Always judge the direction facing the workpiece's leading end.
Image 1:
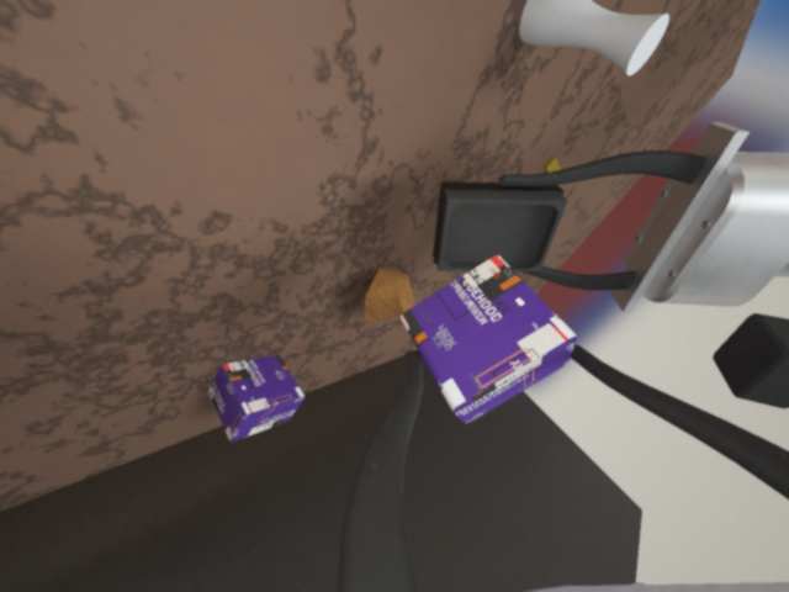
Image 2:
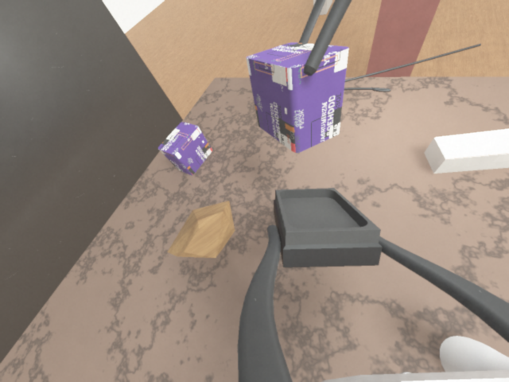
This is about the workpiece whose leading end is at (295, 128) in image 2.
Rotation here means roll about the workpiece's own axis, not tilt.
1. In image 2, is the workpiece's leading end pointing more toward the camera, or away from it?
away
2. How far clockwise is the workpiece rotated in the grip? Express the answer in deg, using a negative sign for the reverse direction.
19
